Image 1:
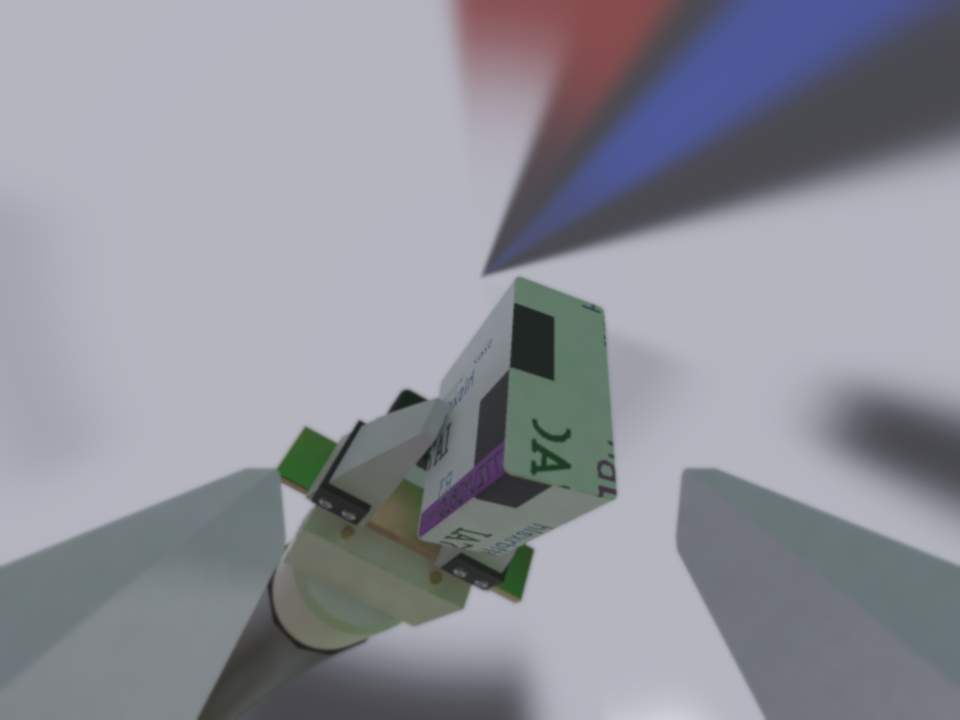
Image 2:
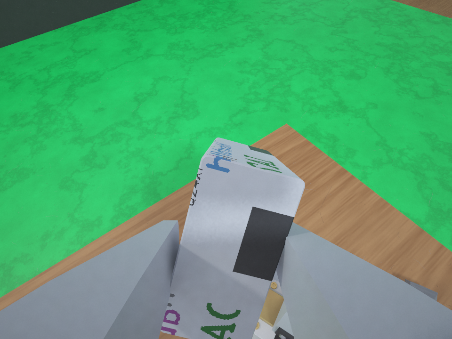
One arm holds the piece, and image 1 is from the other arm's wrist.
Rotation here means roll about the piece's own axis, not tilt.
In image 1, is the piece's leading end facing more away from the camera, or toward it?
Toward

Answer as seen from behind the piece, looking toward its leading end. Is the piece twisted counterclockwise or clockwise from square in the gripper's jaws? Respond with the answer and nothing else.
Clockwise

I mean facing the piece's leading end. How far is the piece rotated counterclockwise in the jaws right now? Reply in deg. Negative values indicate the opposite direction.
15
